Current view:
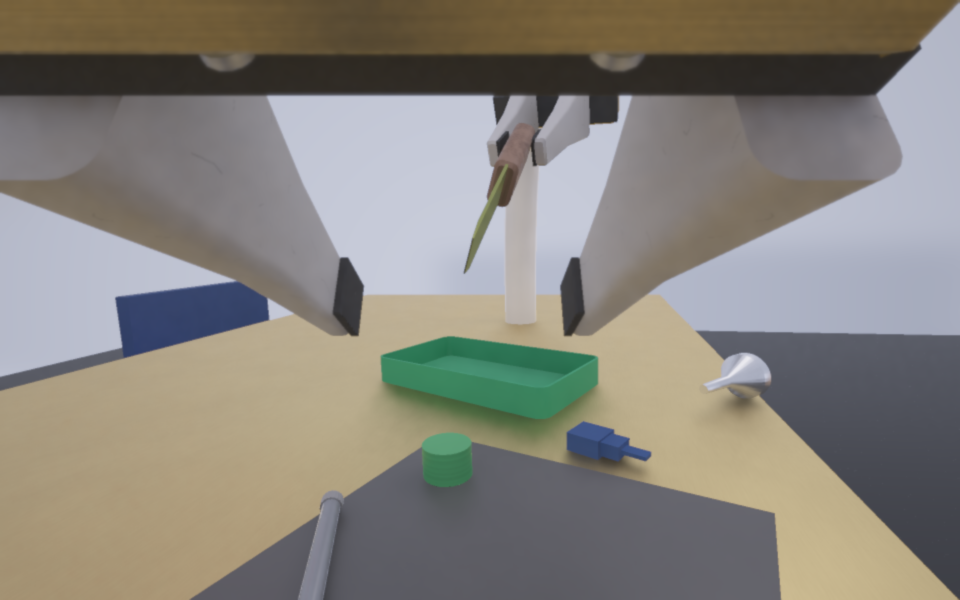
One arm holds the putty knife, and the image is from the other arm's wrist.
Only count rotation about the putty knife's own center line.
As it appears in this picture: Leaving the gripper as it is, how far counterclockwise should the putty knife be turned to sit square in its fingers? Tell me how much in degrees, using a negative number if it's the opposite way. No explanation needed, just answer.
+23
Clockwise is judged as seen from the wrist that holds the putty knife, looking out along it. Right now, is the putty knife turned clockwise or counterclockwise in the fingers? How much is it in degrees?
Counterclockwise, 23 degrees
